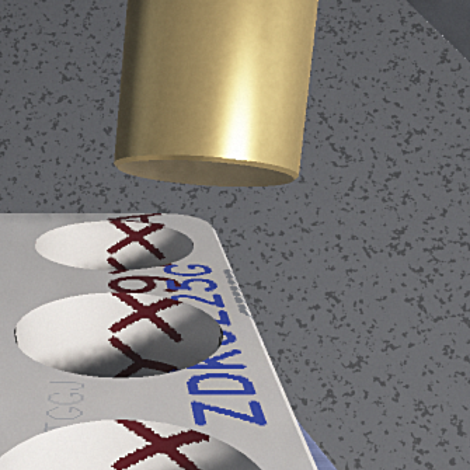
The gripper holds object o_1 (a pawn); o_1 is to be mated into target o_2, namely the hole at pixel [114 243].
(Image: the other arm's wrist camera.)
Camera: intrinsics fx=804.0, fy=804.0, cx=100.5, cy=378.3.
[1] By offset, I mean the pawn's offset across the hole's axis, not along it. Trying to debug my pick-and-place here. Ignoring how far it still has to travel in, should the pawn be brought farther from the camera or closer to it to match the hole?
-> Farther
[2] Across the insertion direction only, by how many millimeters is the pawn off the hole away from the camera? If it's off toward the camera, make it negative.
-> -19.0 mm
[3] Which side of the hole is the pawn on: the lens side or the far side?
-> the lens side
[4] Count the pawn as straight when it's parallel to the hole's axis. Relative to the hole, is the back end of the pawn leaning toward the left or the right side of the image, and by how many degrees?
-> Toward the right side, 3 degrees
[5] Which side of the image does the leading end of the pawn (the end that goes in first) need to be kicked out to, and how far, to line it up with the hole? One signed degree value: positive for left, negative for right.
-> -3°
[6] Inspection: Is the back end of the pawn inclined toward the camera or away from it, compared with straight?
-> The back end is inclined 20° away from the camera.
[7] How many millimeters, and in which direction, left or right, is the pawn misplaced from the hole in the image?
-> 12.9 mm, right
